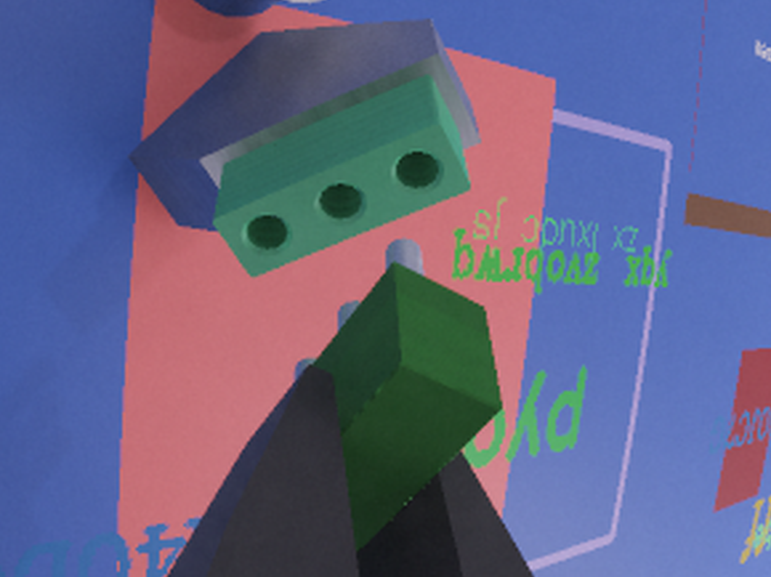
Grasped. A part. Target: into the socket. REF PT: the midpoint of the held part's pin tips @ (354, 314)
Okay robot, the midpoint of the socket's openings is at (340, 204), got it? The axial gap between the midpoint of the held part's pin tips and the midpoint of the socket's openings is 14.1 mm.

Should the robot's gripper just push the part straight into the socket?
Not yet. Roll the part 32.6° clockwise, as seen from its rear end. Move the part 0.17 cm left and 0.89 cm towards the camera. Then slide it straight in.
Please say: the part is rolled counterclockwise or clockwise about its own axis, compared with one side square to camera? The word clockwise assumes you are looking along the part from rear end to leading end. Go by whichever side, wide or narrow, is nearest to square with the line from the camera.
Clockwise
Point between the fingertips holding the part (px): (345, 428)
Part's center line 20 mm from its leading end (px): (357, 417)
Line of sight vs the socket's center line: 32.8°
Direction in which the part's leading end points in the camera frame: [0.01, -0.69, 0.72]
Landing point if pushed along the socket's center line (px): (353, 254)
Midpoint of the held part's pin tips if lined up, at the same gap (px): (341, 262)
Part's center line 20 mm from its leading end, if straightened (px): (357, 417)
